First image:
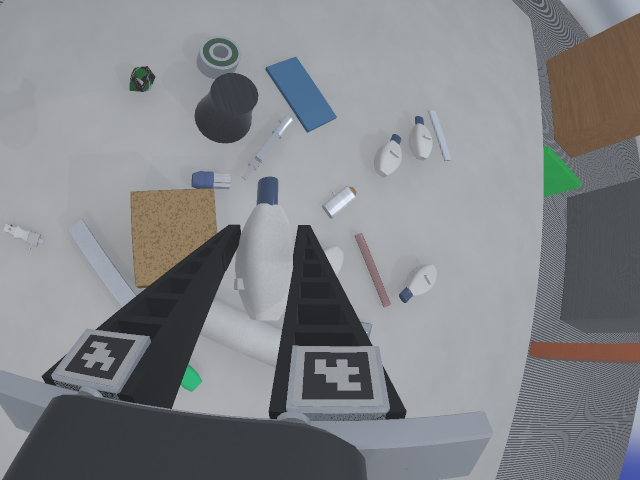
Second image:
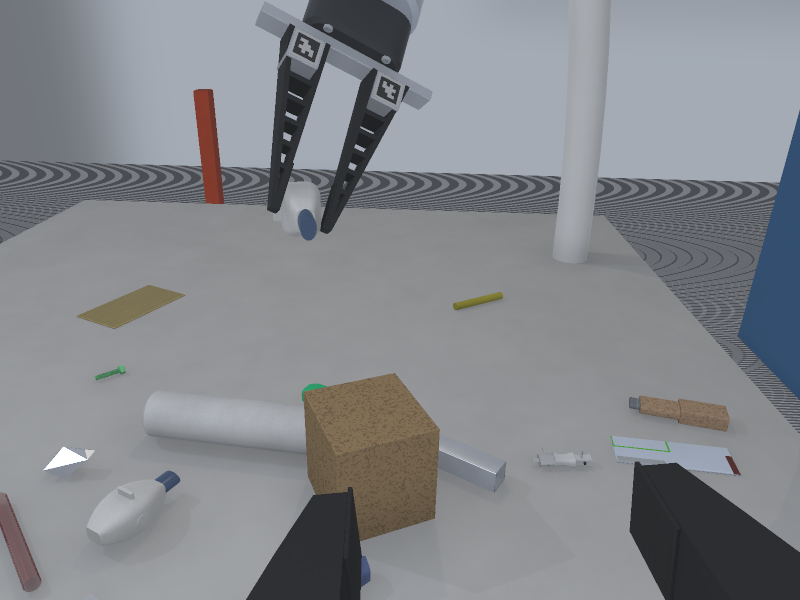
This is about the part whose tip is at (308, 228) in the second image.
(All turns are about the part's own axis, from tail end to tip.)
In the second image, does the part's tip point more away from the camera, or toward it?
toward
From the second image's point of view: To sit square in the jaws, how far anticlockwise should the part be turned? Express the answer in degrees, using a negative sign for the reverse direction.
-26
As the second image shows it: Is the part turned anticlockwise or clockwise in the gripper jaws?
anticlockwise
